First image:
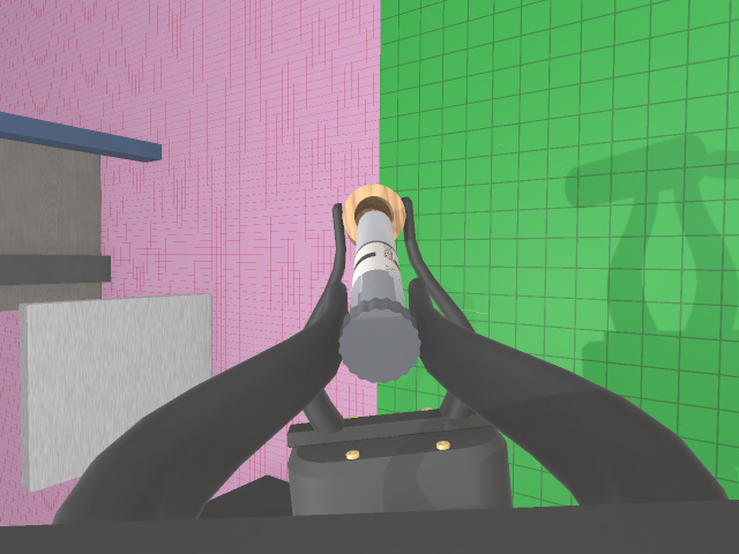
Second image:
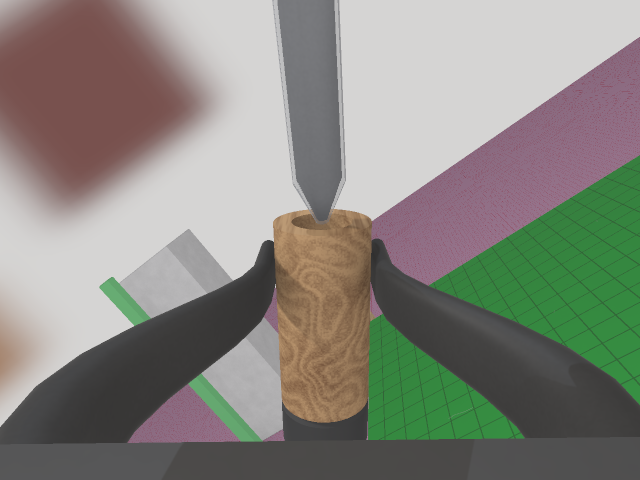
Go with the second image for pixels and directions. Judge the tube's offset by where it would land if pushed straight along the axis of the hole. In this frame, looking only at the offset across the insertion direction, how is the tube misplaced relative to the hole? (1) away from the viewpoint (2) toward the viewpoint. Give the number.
2
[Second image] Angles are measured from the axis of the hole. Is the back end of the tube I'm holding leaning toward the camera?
Yes.
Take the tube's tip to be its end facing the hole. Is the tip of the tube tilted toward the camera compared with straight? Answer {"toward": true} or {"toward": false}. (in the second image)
{"toward": false}
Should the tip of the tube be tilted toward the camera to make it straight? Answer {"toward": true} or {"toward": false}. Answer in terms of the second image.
{"toward": true}
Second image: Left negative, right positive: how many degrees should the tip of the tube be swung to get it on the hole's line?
-3°
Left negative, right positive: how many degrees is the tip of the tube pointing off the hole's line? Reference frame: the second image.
3°
